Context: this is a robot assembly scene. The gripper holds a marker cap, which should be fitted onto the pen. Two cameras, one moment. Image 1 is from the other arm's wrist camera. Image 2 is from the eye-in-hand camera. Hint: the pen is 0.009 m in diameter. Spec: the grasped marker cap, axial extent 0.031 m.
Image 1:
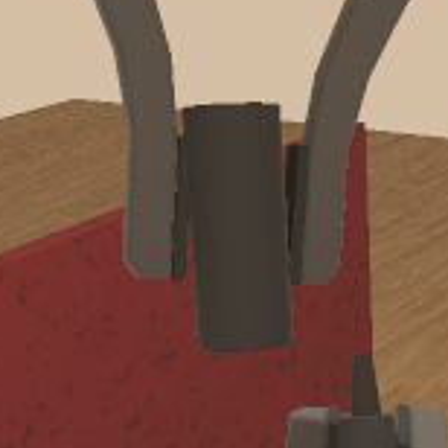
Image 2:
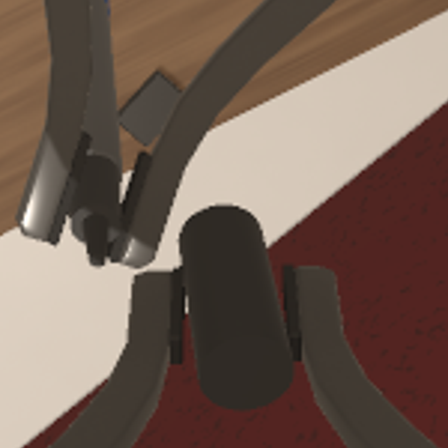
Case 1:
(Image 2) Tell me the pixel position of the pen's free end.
(97, 260)
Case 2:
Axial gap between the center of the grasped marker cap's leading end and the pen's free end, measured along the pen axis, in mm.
2.8 mm
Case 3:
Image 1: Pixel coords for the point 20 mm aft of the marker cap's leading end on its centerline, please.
(236, 193)
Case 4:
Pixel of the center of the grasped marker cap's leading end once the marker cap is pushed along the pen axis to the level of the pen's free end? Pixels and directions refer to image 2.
(218, 227)
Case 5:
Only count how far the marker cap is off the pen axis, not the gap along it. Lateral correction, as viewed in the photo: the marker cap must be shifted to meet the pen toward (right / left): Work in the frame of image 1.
Right
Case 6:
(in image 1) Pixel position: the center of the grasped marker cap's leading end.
(246, 345)
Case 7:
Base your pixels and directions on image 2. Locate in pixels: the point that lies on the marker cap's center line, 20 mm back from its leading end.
(236, 321)
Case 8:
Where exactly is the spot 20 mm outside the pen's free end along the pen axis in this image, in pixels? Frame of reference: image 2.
(102, 348)
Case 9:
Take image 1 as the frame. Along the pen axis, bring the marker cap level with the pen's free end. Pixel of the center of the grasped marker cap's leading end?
(247, 366)
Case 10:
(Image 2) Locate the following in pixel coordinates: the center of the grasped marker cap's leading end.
(220, 239)
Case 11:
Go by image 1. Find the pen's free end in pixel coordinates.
(362, 352)
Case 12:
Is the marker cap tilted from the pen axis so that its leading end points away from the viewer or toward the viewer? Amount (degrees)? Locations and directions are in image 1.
2.8° away
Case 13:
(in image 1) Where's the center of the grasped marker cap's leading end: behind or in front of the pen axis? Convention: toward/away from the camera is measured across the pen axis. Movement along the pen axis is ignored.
in front
